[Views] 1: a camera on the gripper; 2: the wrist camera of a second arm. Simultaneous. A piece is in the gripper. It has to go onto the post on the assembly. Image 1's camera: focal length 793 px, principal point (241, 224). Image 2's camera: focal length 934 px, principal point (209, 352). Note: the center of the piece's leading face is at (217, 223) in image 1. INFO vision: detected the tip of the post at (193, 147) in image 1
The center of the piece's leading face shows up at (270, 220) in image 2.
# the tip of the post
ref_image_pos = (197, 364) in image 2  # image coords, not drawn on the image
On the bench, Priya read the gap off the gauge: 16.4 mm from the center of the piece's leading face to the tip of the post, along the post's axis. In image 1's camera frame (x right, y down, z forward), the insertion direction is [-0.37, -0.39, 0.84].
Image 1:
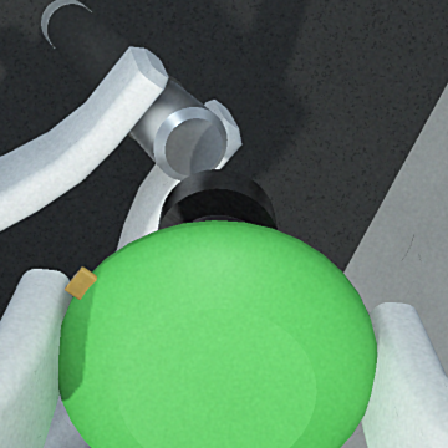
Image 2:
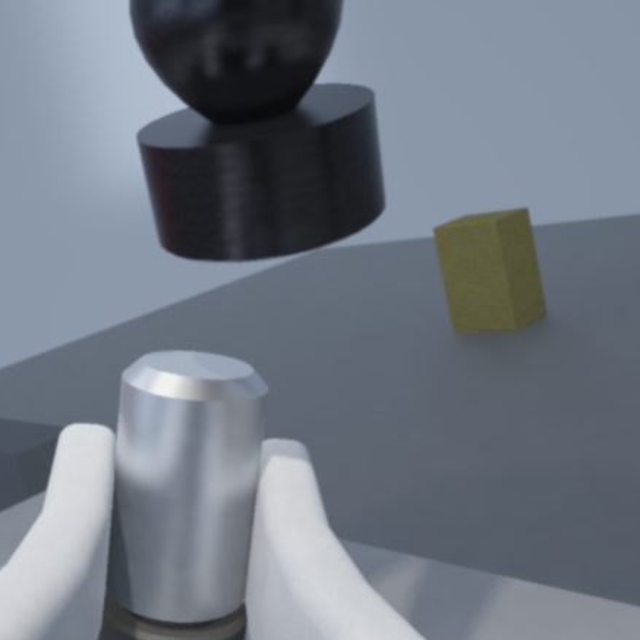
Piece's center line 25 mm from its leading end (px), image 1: (217, 286)
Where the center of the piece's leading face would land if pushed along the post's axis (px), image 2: (252, 387)

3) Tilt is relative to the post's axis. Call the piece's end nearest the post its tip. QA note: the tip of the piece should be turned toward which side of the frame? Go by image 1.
Left
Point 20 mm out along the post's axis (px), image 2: (215, 174)
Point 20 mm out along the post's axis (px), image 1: (229, 182)
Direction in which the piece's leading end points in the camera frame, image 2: [0.18, 0.89, 0.42]
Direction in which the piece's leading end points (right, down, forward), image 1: [-0.03, -0.40, 0.92]
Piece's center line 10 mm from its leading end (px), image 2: (254, 115)
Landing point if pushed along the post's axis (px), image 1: (189, 191)

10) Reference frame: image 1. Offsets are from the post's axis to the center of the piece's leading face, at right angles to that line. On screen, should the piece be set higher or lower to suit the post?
higher

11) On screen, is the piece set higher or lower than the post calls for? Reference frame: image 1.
lower

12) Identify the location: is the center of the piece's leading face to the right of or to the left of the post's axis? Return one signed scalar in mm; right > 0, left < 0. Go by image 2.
+6

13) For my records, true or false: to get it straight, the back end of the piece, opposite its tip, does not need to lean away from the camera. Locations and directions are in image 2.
False

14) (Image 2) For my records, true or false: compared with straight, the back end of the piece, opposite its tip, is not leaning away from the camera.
True
